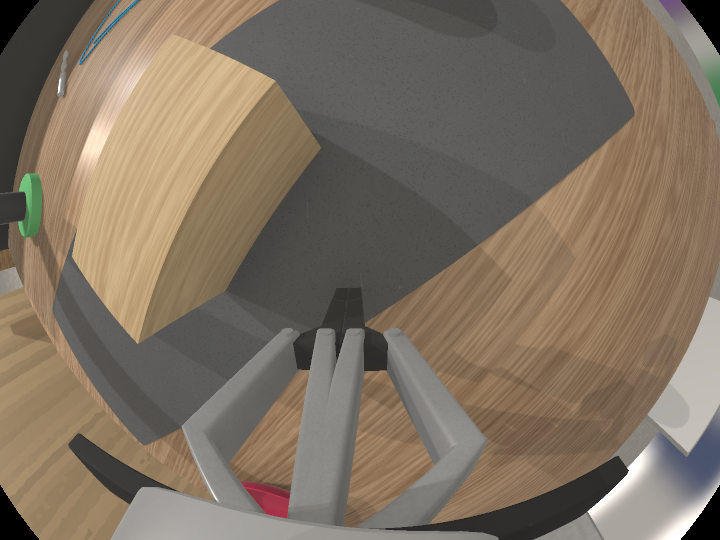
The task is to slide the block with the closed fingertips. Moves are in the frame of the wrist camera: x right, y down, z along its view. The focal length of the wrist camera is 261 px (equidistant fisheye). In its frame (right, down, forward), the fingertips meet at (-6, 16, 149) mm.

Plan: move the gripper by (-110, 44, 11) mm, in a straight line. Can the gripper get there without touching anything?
Yes
